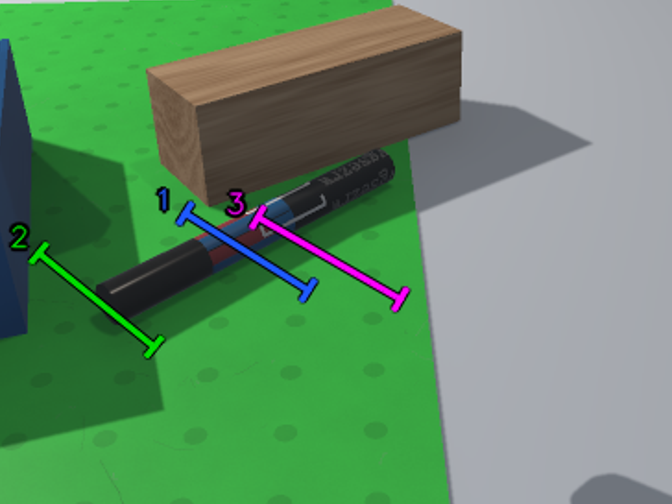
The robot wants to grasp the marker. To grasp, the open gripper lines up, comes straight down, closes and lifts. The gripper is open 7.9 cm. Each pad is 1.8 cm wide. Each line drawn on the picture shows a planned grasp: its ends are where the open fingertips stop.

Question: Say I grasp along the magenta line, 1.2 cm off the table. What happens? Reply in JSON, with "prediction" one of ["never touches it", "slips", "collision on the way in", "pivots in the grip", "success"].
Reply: {"prediction": "collision on the way in"}
